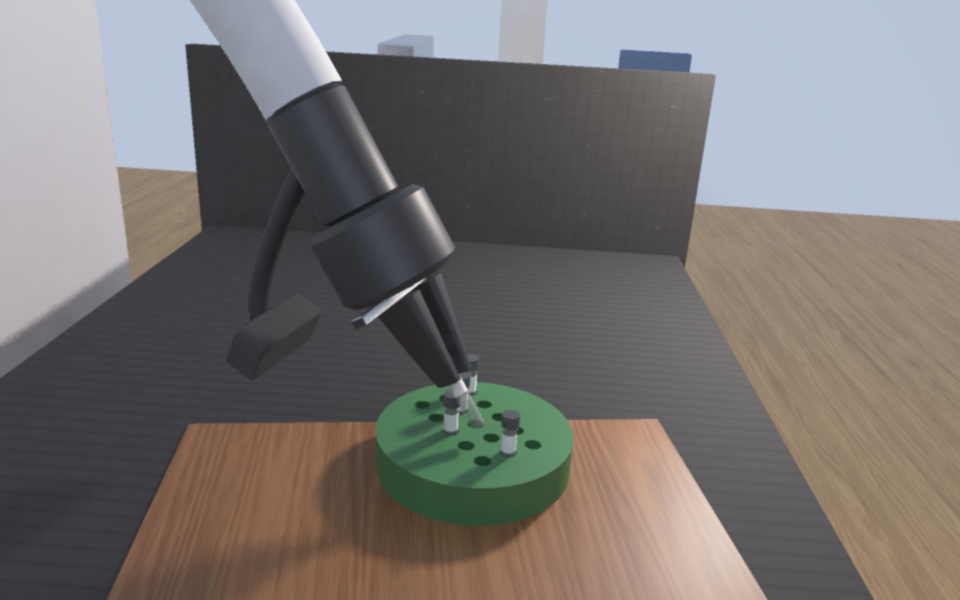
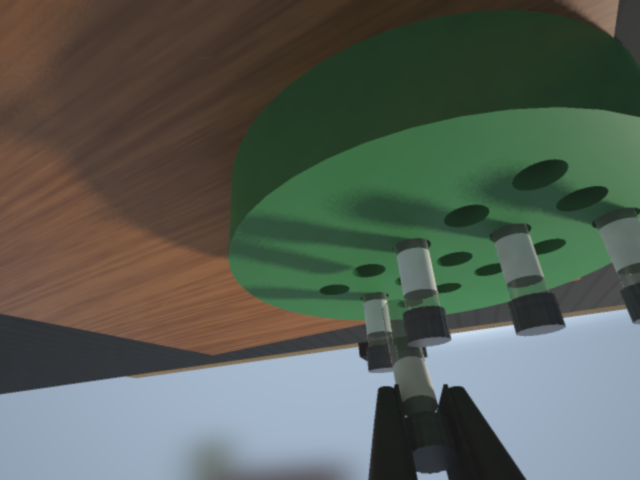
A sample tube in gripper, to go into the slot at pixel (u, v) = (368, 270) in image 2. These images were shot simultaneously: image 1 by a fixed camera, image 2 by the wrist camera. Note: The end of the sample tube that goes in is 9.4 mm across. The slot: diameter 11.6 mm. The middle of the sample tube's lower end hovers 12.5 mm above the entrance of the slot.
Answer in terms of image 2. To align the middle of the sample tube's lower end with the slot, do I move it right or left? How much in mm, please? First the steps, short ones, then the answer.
Tip at (395,308), slot at (368,270)
Gap along the axis ≈ 12.5 mm
Pushed straight in, it lands at (390,274)
Its miss has a component of 20.6 px right
Scale that way ≈ 2.92 px/mm
Offset = 20.6 / 2.92 = 7.1 mm
=> left, 7.1 mm
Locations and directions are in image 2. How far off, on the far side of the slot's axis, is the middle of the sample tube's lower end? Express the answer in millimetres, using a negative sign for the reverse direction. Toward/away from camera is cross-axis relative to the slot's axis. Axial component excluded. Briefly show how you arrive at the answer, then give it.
Image 2: tip at (395,308), slot at (368,270)
Image 1: tip at (478,425), slot at (465,445)
Let g be the gap along the axis, d the offset away from image 2's camera, and s the offset to the right in image 2
s ≈ 7.1 mm
In image 2 it looks 13.8 mm out along the axis: 0.92 g + 0.38 d - 0.01 s = 13.8
In image 1 it looks 7.6 mm across the axis (right is positive): 0.98 d + 0.21 s = 7.6
Solving: g = 12.5 mm, d = 6.2 mm
=> 6.2
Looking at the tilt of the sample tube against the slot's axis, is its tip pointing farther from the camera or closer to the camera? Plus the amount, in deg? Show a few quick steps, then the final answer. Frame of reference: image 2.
If it were straight, the sample tube would be seen about 74° from end-on
It's seen about 42° from end-on
Its rear end leans 74 - 42 = 32° closer to the camera, so its tip points farther from the camera
=> farther, 32 deg
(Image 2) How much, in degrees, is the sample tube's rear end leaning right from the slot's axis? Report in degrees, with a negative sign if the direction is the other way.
2
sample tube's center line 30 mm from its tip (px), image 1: (457,386)
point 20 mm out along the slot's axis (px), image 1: (467,419)
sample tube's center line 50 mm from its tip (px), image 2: (430,453)
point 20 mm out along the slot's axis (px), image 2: (376,328)
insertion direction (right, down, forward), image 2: [-0.06, -0.90, 0.44]
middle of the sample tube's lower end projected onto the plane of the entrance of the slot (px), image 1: (477,441)
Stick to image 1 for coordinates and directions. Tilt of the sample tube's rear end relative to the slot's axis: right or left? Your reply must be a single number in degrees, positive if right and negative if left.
-30
